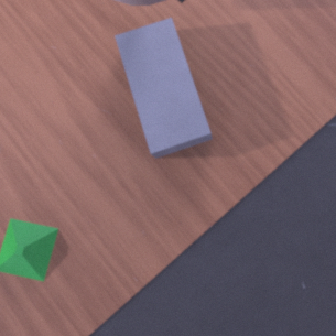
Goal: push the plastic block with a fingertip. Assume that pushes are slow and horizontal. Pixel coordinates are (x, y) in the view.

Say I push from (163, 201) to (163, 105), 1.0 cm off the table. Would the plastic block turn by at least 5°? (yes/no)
no
